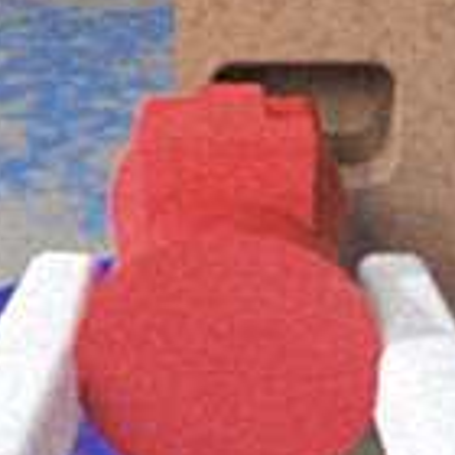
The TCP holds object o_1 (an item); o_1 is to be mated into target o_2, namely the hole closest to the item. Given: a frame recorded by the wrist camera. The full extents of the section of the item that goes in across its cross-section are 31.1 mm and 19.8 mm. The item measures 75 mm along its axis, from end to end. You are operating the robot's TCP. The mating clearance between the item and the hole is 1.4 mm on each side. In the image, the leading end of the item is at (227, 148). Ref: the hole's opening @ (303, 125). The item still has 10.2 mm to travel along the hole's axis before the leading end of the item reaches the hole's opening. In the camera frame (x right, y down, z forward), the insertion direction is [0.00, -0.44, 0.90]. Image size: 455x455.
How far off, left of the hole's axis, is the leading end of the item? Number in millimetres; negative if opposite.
+13.8
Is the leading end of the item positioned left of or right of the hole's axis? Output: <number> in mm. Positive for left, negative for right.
+13.8
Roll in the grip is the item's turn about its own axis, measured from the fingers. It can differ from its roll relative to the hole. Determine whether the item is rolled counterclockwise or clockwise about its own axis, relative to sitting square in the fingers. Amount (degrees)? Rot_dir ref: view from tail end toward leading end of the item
0°
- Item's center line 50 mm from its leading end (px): (228, 275)
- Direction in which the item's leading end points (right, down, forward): [-0.01, -0.44, 0.90]
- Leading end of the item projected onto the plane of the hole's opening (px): (228, 129)
